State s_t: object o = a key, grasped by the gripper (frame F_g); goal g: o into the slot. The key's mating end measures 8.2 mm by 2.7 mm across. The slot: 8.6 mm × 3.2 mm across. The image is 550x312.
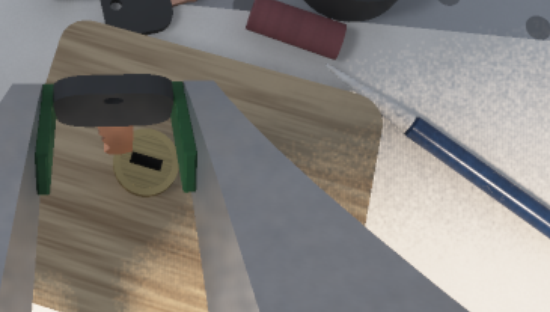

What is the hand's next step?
Tilt the key's top 4° toward the bottom of the picture, pivoting on its tip. Turn it 17° clockwise, as seen from its top. Move the key 9 mm to the right and 1 mm toward the top of the picture. Then slide it straight in.
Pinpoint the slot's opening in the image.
(146, 161)
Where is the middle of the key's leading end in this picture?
(115, 149)
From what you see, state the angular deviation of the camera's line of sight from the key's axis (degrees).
13°
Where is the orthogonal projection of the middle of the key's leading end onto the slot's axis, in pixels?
(151, 144)
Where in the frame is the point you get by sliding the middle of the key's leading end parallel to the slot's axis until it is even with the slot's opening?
(114, 165)
